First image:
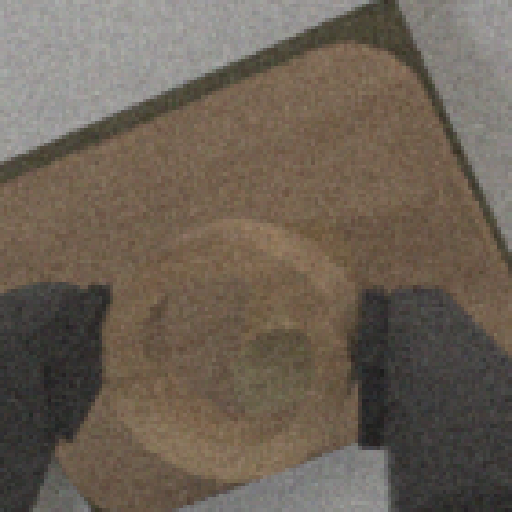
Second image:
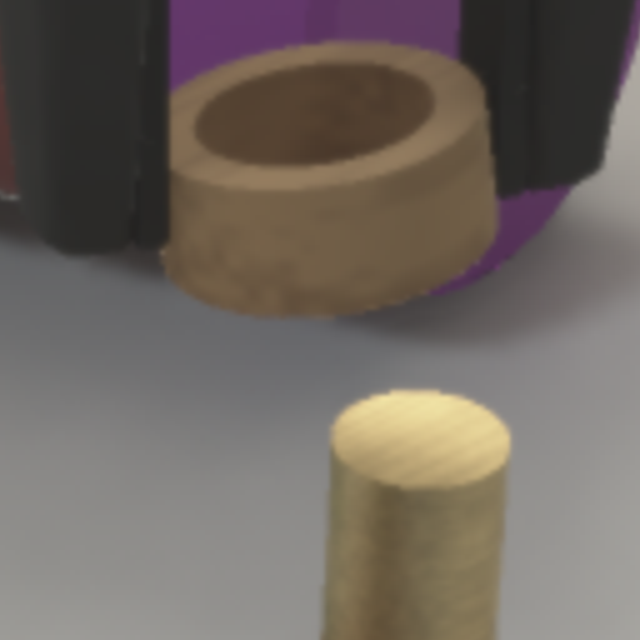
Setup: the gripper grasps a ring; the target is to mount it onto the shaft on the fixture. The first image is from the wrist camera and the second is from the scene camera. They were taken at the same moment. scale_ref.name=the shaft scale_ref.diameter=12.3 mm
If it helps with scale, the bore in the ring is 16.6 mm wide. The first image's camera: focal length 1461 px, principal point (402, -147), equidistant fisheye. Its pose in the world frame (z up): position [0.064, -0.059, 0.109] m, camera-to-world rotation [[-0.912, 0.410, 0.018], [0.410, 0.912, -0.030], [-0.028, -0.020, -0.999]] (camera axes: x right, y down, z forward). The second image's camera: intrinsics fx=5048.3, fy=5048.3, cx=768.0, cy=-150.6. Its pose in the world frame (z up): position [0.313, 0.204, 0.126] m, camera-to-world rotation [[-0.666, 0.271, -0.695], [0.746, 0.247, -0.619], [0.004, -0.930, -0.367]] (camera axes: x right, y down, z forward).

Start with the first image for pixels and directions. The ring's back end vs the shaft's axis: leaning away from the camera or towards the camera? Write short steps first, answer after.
Leading end at (246, 334)
10 mm back along its center line: (222, 364)
If it were straight, that would be at (236, 377)
The difference has a component of 9.0 px towards the camera
At about 9.83 px/mm, that's 9.0 / 9.83 = 0.9 mm
Its back end leans asin(0.9 / 10) = 5° that way, so its leading end points away from the camera
Final answer: towards
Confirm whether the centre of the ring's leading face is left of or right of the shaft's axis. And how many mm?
5.3 mm left
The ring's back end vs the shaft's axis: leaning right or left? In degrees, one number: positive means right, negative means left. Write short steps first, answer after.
Leading end at (246, 334)
10 mm back along its center line: (222, 364)
If it were straight, that would be at (236, 377)
The difference has a component of 15.9 px left
At about 11.12 px/mm, that's 15.9 / 11.12 = 1.4 mm
Its back end leans asin(1.4 / 10) = 8° that way, so its leading end points right
Final answer: -8
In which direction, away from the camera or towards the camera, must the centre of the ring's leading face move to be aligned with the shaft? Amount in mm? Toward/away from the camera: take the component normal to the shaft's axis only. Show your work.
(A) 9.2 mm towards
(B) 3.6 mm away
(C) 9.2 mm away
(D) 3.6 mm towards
The first image: leading end at (246, 334), shaft at (291, 380)
The second image: leading end at (331, 241), shaft at (421, 439)
Let g be the gap along the axis, d the offset away from the first image's camera, and s the offset to the right in the first image
s ≈ -5.3 mm
In the first image it looks -3.9 mm out along the axis: 0.43 g + 0.9 d + 0.04 s = -3.9
In the second image it looks 13.2 mm out along the axis: 0.84 g - 0.52 d + 0.11 s = 13.2
Solving: g = 10.7 mm, d = -9.2 mm
Final answer: C
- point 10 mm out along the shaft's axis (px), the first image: (285, 422)
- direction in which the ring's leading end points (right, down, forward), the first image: [0.11, 0.04, 0.99]
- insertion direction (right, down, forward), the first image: [-0.01, -0.08, 1.00]
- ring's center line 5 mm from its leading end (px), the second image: (322, 176)
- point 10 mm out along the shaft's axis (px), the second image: (428, 313)
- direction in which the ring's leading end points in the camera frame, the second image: [0.08, 0.92, 0.38]
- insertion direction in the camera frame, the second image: [-0.08, 0.90, 0.43]
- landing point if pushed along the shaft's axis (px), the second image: (324, 373)
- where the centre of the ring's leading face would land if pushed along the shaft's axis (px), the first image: (255, 294)
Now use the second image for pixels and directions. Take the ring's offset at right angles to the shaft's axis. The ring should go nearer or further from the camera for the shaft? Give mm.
Nearer, 7.9 mm.
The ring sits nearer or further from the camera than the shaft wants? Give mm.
Further, 7.9 mm.
